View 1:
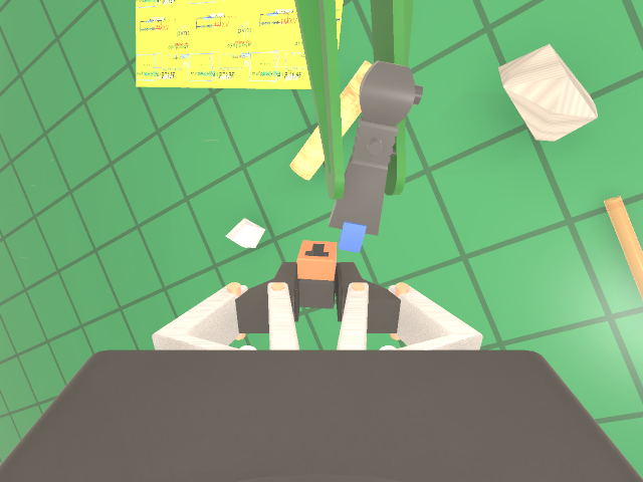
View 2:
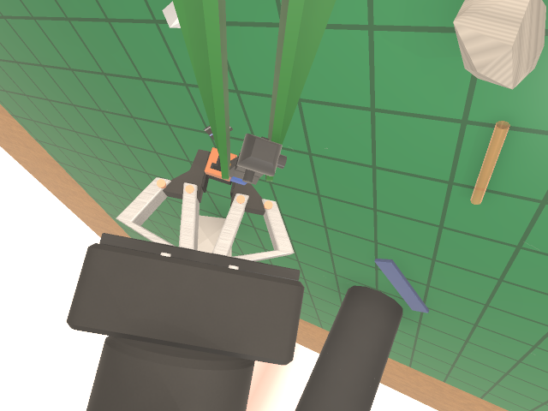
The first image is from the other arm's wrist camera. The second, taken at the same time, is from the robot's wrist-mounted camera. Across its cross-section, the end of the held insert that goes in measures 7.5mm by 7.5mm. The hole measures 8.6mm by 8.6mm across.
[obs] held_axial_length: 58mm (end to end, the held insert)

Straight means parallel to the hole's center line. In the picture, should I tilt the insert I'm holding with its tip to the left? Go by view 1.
No
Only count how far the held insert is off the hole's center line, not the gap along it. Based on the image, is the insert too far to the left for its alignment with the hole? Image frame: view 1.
No
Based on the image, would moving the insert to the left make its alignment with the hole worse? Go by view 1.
No
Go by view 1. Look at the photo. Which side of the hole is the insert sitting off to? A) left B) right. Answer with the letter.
B
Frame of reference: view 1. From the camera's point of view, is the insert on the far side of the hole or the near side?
The near side
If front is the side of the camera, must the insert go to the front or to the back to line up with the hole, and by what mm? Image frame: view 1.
To the back, 5 mm.
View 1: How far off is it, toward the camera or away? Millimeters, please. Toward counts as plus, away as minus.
+5 mm
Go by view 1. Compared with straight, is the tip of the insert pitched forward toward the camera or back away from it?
The tip is pitched forward toward the camera.
